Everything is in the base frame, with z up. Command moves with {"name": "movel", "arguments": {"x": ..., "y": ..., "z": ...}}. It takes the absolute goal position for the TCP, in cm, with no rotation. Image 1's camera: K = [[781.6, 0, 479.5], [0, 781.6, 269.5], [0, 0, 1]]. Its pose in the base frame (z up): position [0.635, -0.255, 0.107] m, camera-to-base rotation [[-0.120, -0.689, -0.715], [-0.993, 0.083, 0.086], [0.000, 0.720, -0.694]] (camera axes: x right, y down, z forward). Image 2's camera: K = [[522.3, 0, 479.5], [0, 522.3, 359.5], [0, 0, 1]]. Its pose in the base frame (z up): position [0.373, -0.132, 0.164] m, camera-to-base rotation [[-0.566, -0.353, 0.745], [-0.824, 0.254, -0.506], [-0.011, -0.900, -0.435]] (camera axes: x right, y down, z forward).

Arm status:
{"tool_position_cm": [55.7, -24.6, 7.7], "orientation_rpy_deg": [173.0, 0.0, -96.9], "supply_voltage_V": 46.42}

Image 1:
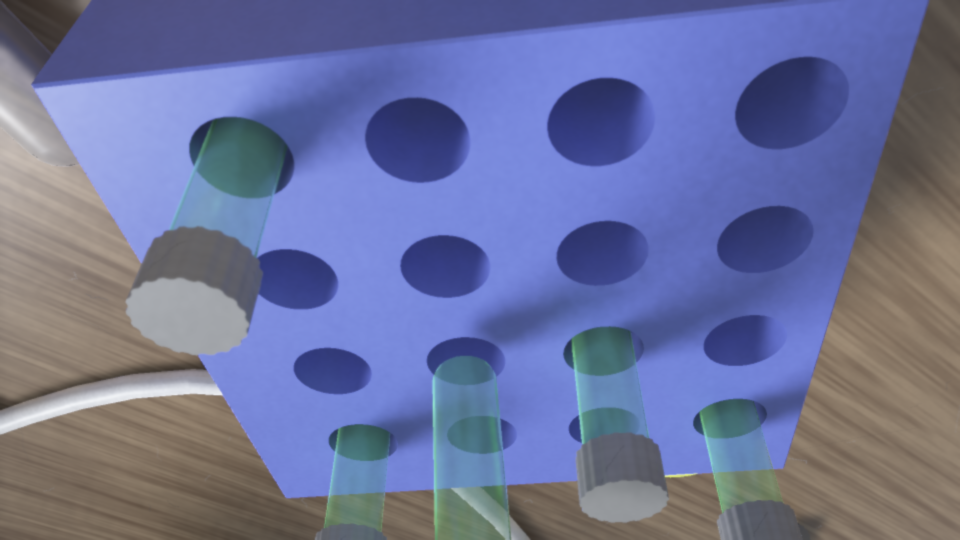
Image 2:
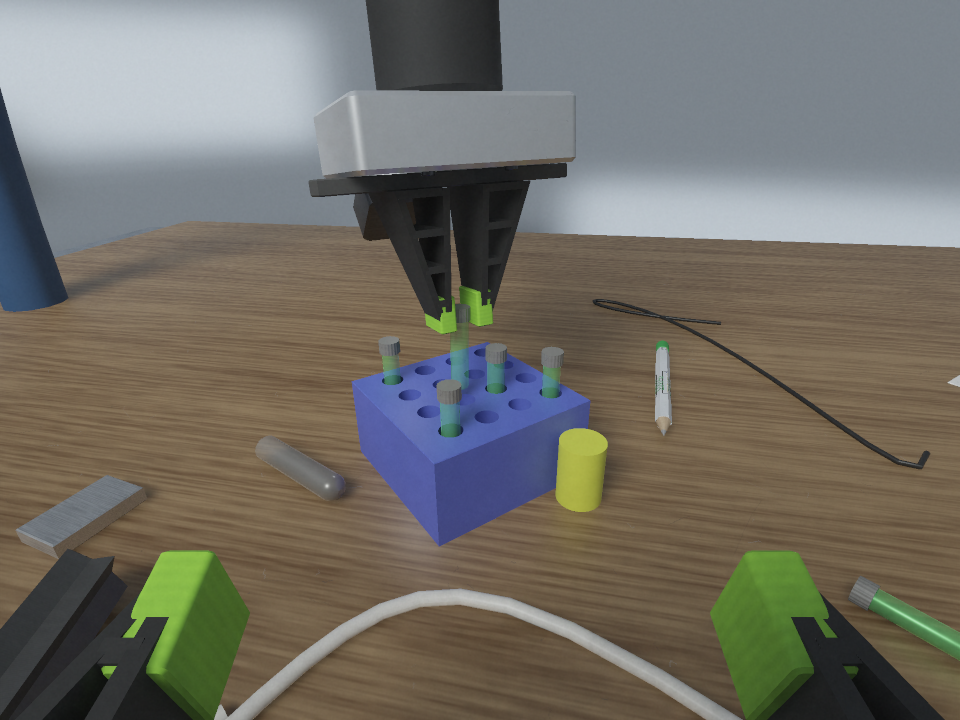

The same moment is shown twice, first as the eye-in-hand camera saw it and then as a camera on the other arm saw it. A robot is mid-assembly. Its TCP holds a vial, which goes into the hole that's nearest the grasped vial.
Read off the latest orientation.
[173.0, 0.0, -96.9]
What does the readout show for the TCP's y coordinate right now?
-24.6
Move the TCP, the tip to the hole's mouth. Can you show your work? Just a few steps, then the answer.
Now at [55.7, -24.6, 7.7]
Move by [-0.4, 0.0, -0.5]
x: 55.7 - 0.4 = 55.3
y: -24.6 + 0.0 = -24.6
z: 7.7 - 0.5 = 7.2
So: {"name": "movel", "arguments": {"x": 55.3, "y": -24.6, "z": 7.2}}
